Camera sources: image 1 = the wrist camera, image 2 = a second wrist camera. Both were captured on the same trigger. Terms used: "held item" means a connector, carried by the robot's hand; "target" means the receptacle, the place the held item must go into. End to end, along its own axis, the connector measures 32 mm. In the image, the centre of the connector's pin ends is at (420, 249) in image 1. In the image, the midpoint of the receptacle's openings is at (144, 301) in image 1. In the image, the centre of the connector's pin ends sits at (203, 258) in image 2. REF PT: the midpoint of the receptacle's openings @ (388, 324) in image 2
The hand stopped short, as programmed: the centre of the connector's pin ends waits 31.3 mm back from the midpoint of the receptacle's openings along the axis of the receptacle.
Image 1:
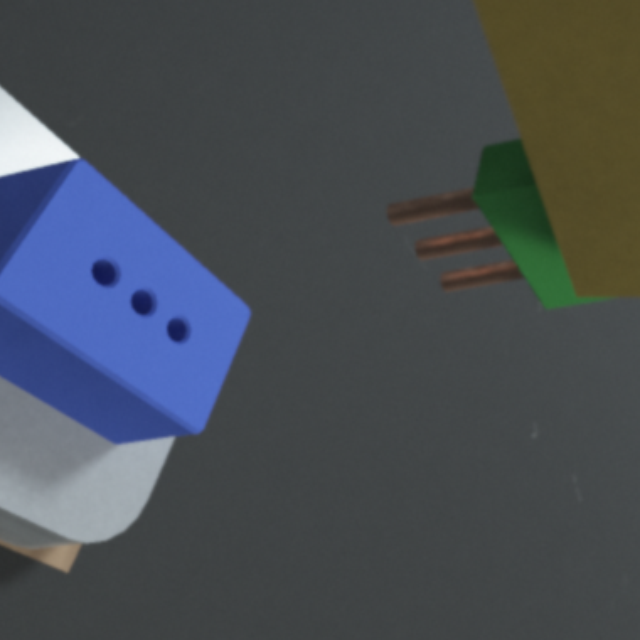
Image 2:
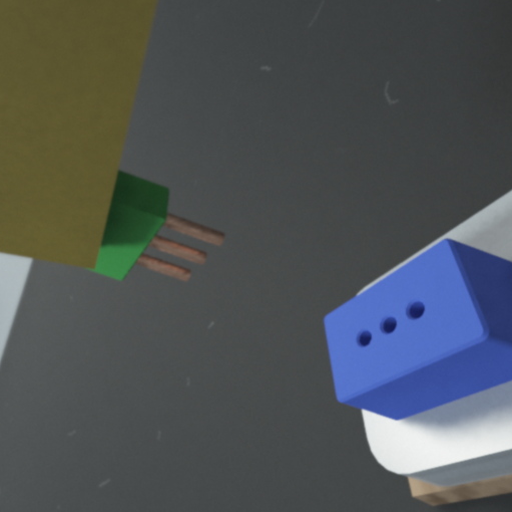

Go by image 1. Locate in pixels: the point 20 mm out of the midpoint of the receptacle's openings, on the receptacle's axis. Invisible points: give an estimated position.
(315, 269)
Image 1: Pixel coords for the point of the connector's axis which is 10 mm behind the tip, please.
(518, 231)
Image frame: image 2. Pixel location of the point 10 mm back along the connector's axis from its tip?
(142, 236)
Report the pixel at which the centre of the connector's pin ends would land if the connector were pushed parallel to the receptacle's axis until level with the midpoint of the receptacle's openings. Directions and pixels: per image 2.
(388, 323)
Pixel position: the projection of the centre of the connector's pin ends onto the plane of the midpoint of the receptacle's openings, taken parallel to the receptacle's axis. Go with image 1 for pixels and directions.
(143, 301)
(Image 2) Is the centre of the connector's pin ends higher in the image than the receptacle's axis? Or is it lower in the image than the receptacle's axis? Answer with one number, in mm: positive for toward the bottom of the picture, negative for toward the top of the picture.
-0.1
